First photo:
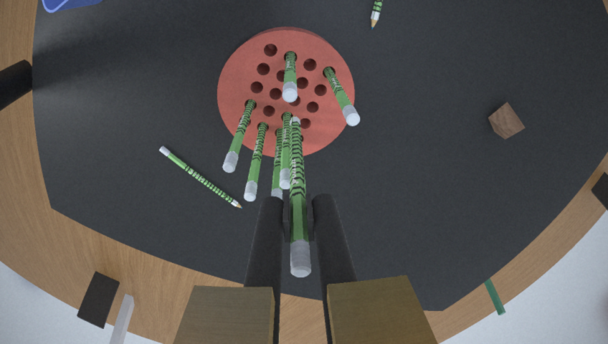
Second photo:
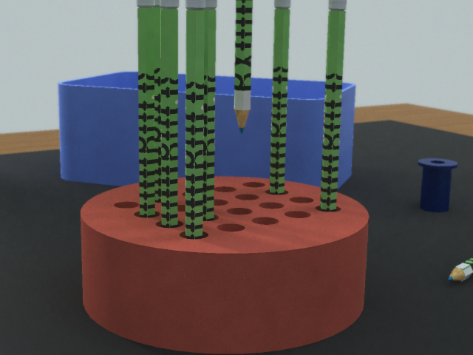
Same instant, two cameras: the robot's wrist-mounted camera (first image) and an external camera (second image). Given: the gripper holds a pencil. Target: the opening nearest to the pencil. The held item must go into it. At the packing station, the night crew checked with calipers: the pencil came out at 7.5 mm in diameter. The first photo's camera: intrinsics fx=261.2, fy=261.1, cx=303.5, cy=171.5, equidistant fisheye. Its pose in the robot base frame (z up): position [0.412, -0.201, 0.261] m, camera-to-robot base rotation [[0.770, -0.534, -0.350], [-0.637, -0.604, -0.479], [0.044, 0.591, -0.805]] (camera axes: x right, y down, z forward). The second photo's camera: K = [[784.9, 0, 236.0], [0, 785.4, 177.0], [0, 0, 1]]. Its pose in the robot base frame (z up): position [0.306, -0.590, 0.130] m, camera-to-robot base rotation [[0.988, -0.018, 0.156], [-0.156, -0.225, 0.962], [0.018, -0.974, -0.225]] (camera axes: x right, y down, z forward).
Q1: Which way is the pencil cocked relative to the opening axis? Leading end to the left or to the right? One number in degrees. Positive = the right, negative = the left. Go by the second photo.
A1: 0.0
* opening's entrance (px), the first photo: x=294, y=100
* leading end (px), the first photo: x=294, y=115
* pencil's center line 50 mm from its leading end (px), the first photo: x=295, y=148
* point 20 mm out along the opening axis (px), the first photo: x=294, y=109
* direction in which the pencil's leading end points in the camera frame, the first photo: [-0.04, -0.59, 0.81]
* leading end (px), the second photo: x=241, y=133
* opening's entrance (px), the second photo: x=239, y=211
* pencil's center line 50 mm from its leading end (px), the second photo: x=244, y=12
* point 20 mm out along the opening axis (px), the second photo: x=240, y=166
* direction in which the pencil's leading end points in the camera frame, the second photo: [-0.02, 0.97, 0.22]
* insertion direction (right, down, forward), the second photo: [-0.02, 0.97, 0.22]
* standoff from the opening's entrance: 34.1 mm
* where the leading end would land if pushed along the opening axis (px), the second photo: x=240, y=210
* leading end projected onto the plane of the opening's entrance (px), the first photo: x=294, y=99
